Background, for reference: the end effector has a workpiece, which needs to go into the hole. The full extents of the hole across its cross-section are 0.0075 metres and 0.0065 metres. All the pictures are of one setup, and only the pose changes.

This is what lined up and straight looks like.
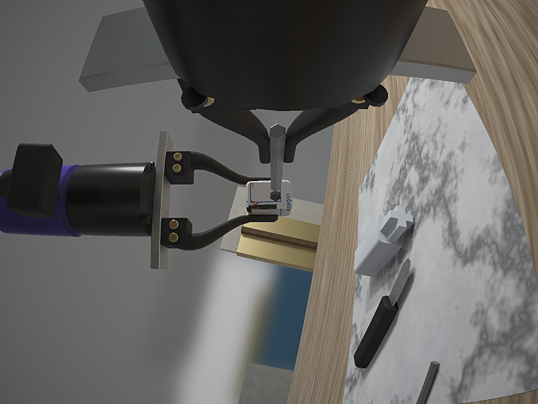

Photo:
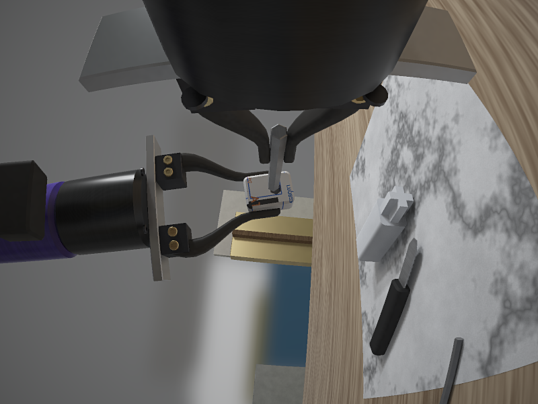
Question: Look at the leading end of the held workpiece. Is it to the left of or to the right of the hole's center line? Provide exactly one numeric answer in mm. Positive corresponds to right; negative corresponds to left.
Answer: -1
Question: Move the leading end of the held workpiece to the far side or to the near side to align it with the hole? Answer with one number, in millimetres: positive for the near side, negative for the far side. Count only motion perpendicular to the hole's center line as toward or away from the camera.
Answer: -2
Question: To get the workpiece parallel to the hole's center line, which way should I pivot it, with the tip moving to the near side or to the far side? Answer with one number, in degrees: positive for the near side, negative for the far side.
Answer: 0
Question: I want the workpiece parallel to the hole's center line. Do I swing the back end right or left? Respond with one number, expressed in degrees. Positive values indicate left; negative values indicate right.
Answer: 1
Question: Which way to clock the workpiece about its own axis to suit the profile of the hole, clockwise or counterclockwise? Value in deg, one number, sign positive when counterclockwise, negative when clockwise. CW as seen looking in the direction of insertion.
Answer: 4

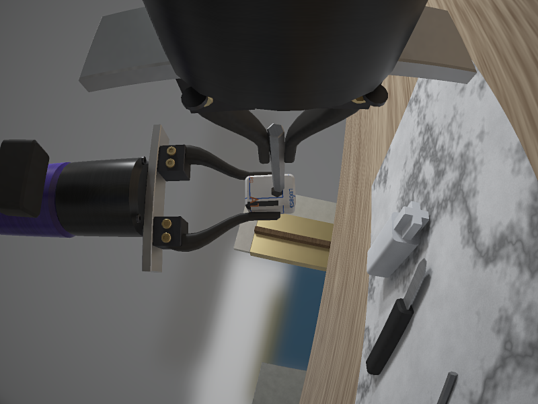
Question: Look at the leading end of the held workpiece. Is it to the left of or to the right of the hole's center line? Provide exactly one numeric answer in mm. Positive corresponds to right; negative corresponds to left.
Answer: 1
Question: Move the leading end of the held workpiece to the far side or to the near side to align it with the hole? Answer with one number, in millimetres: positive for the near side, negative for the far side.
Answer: 2
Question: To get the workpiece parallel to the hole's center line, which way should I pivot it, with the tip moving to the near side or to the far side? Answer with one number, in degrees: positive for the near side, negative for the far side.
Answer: -1
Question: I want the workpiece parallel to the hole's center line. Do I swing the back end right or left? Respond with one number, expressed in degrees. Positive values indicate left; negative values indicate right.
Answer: 1
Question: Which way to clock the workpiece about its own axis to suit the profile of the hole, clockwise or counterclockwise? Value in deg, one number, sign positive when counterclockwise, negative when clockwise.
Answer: -14

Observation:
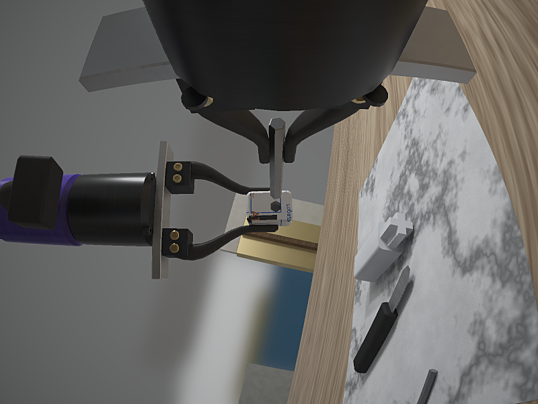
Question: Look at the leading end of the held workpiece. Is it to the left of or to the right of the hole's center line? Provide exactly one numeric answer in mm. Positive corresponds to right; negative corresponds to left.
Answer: 0
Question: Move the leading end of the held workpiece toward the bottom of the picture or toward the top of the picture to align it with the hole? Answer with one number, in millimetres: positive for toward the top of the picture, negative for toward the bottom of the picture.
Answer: -1
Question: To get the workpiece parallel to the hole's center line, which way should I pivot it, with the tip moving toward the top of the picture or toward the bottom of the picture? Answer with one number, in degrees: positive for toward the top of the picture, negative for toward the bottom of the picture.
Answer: 7
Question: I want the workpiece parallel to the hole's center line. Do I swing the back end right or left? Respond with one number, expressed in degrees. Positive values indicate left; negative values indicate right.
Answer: 0
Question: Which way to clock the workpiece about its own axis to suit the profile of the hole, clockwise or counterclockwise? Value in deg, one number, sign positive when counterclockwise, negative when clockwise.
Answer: 18

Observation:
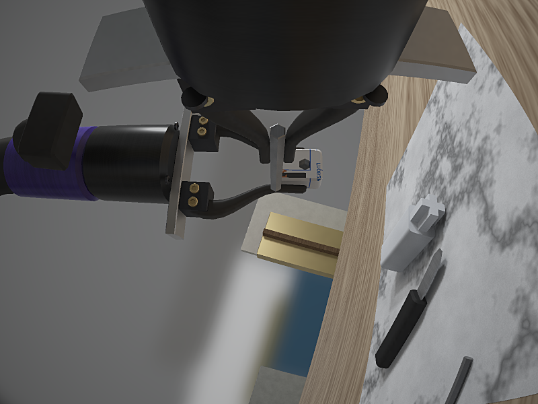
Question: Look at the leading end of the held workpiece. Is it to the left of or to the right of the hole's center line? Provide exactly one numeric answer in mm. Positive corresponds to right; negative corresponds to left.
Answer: -17
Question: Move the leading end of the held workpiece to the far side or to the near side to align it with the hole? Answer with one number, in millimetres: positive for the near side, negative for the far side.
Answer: -14
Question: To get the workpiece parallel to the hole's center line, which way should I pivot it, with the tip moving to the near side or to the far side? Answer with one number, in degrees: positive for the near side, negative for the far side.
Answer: 1
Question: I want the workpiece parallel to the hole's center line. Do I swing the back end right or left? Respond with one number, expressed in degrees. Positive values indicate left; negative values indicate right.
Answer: 3
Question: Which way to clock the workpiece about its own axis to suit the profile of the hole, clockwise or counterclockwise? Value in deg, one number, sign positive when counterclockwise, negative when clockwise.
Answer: -2

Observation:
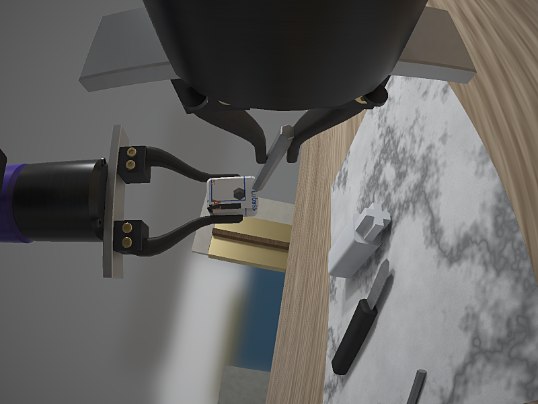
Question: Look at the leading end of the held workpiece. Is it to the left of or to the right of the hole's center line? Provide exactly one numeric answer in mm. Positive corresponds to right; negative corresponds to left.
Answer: 10
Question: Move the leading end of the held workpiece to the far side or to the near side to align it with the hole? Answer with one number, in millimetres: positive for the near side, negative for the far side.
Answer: 4
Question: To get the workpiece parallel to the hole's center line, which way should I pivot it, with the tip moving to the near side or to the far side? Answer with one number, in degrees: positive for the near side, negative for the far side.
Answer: 0
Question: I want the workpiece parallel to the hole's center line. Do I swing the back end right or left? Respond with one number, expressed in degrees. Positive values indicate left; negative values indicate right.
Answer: 8
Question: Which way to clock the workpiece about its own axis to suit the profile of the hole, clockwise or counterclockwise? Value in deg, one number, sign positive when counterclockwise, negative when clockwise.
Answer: 9

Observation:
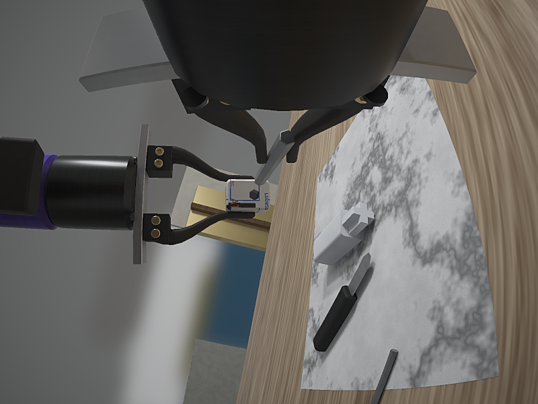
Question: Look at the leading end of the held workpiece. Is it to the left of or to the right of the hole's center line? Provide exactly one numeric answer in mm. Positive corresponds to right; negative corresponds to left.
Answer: -1
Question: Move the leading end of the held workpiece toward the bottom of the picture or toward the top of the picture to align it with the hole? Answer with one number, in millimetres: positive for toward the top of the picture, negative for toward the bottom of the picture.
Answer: -2
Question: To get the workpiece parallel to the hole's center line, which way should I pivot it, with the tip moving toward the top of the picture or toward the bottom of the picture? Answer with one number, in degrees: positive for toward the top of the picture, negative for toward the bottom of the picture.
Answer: 0
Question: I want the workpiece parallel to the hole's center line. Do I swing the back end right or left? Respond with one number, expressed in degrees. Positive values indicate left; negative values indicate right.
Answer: 1
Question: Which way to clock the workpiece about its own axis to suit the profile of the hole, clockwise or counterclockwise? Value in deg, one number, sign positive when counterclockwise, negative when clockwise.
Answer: 6

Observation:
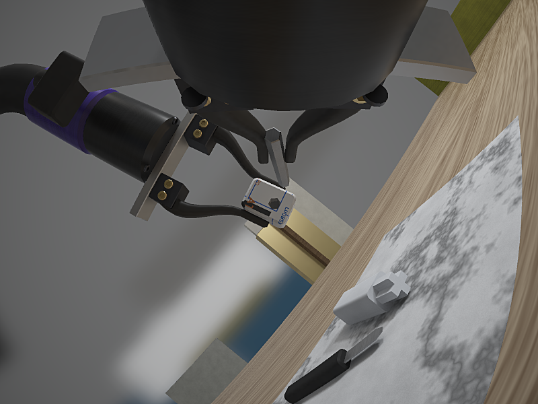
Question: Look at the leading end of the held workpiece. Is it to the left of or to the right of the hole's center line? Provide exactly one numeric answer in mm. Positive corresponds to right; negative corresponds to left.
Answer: 6
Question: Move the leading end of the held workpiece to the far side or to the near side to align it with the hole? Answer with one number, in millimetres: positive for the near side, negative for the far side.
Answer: 10
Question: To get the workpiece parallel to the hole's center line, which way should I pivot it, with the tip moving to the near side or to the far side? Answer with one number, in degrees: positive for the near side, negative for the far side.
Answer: 3
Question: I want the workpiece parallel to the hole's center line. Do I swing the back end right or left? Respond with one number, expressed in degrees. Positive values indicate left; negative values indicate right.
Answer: -4
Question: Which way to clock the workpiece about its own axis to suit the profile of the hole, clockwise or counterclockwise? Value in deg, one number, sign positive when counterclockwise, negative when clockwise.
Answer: -16
